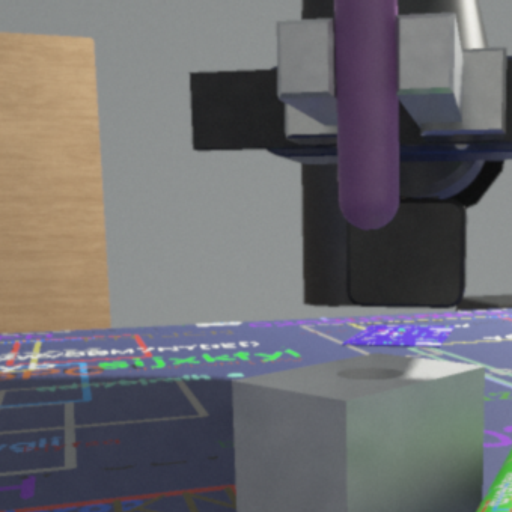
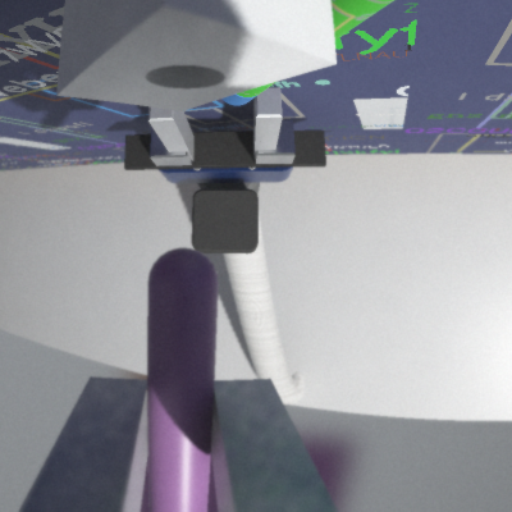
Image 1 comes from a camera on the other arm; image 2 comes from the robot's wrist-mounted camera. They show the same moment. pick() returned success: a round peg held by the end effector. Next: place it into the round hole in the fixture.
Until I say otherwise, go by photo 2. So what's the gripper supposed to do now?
It's lined up and straight, so slide it straight in.
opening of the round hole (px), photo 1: (370,373)
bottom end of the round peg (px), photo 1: (369,229)
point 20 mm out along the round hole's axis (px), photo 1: (369,282)
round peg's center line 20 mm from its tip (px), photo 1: (367,132)
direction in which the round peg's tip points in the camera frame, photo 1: [0.02, 0.99, 0.15]
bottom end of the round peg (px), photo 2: (183,248)
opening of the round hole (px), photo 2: (185,77)
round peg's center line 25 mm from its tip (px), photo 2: (181,377)
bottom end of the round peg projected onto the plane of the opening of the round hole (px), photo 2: (185,78)
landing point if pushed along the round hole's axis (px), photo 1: (370,373)
